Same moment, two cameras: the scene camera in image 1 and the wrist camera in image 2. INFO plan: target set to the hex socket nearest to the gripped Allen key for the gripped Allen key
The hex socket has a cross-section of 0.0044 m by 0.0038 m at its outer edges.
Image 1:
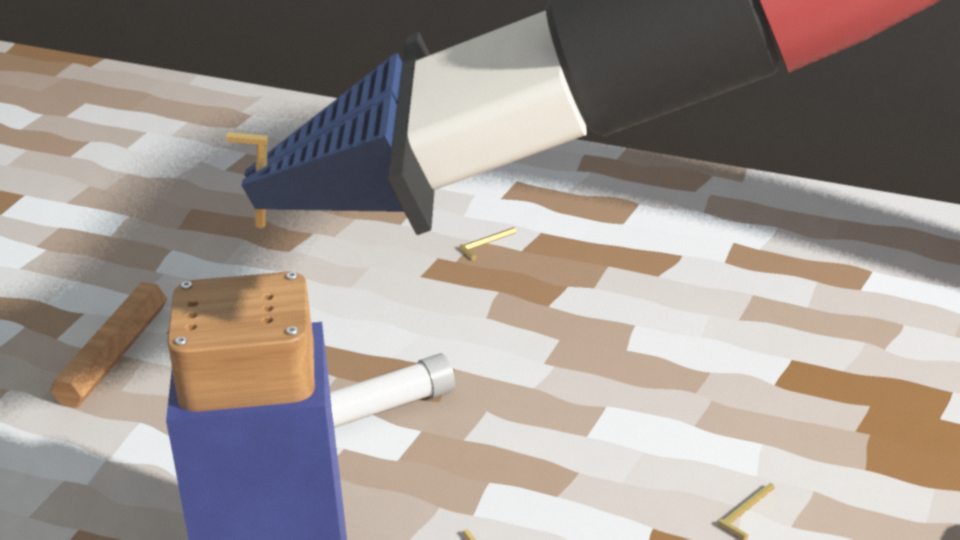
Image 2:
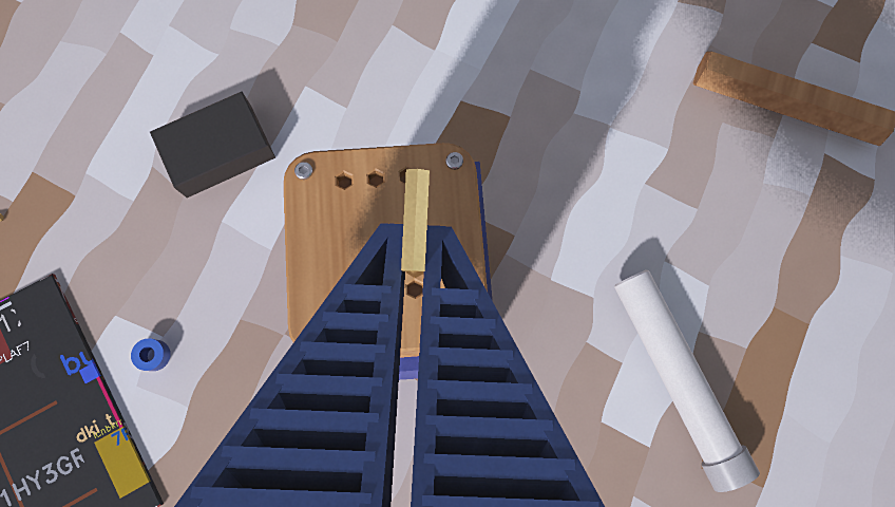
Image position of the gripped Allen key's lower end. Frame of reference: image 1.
[260, 226]
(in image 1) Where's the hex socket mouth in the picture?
[267, 296]
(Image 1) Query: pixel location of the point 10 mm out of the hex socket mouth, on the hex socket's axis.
[264, 275]
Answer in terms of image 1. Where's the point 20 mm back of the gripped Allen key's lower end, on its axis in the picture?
[261, 179]
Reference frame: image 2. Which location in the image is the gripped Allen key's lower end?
[415, 268]
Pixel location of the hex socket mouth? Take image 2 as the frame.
[414, 288]
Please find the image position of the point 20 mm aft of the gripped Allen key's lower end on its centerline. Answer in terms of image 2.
[414, 263]
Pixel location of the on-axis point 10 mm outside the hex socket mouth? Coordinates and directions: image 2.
[414, 282]
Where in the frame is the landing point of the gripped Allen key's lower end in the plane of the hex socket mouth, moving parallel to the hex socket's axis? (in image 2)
[418, 291]
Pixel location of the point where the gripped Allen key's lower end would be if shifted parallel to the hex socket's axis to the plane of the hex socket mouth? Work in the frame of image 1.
[269, 295]
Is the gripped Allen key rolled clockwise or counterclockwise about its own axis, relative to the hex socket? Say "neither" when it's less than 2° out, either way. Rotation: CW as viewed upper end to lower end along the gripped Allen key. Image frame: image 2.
Clockwise
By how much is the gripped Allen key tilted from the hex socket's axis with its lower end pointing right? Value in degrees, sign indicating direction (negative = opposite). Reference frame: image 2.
-0.9
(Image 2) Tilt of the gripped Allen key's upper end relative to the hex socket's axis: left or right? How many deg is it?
0.9° right
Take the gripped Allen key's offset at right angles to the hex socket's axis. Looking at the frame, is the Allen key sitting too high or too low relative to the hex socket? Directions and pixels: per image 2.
Too low
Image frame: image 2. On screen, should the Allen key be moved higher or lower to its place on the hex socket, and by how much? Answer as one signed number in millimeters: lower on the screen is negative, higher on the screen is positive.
+0.7 mm
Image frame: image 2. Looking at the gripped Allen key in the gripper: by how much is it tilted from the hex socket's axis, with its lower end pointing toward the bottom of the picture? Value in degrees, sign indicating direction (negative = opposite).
-7.6
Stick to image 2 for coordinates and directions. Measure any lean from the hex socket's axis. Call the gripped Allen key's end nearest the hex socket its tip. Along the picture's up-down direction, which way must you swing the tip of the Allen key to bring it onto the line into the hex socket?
Downward
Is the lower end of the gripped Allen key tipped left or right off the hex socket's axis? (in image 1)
Left
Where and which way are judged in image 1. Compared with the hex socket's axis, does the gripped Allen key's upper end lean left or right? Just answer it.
Right
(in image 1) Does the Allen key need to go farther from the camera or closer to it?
Closer to the camera, by 0.7 mm.
